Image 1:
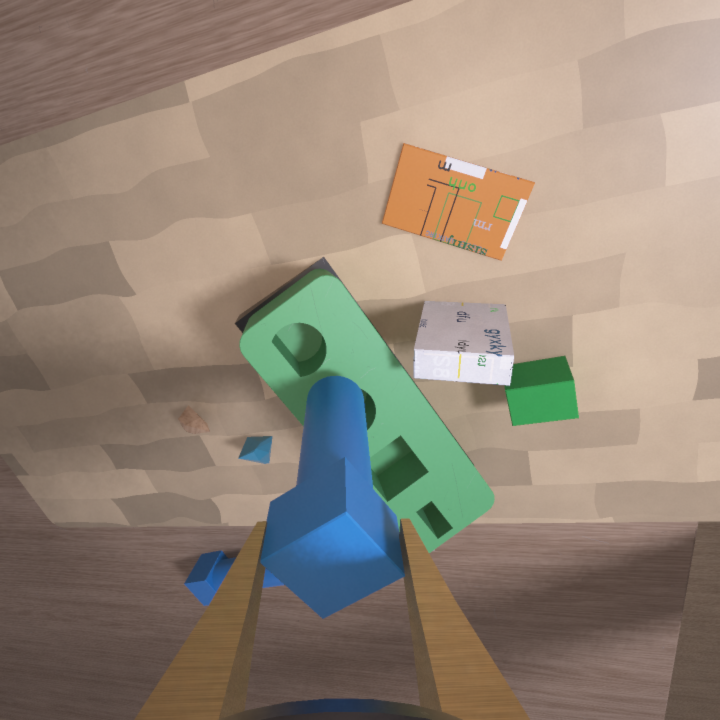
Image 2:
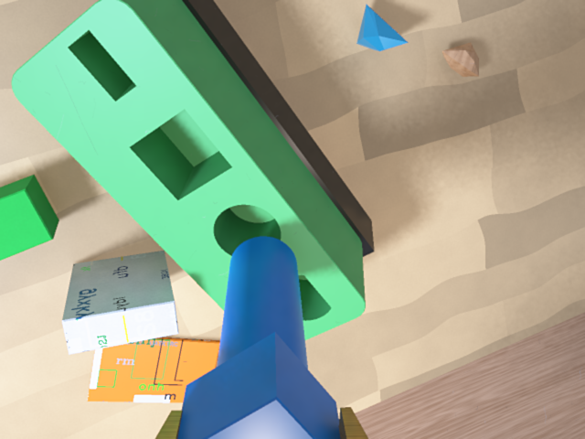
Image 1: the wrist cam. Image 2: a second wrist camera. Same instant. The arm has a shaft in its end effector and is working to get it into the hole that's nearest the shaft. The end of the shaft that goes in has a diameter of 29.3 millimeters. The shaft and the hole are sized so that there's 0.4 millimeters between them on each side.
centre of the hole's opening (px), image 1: (348, 412)
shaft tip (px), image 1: (335, 401)
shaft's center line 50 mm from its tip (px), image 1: (334, 460)
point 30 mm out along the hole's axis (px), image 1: (357, 435)
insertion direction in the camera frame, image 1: [-0.16, -0.26, 0.95]
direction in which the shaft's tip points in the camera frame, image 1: [-0.04, -0.41, 0.91]
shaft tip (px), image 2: (263, 266)
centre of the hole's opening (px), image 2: (247, 233)
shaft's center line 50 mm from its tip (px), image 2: (262, 336)
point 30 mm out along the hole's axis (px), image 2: (236, 277)
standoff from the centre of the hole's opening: 9.2 mm
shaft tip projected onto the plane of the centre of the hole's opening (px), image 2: (265, 253)
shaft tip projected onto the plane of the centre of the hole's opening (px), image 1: (333, 395)

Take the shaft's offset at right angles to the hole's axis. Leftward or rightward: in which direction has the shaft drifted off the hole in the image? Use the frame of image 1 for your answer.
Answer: Leftward

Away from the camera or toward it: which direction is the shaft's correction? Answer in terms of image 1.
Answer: Away from the camera.

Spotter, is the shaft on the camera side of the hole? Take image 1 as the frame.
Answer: Yes

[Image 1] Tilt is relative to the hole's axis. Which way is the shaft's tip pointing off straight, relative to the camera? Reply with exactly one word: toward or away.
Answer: toward

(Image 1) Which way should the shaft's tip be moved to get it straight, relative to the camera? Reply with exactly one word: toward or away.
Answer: away

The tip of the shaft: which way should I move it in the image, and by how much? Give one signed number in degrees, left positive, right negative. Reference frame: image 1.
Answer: 9°

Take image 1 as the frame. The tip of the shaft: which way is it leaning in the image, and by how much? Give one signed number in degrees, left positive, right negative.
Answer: -9°

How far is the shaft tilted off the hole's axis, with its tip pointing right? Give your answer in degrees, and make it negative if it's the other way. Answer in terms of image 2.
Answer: -4

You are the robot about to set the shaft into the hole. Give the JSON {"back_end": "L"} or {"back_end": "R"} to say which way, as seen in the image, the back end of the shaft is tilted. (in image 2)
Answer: {"back_end": "R"}
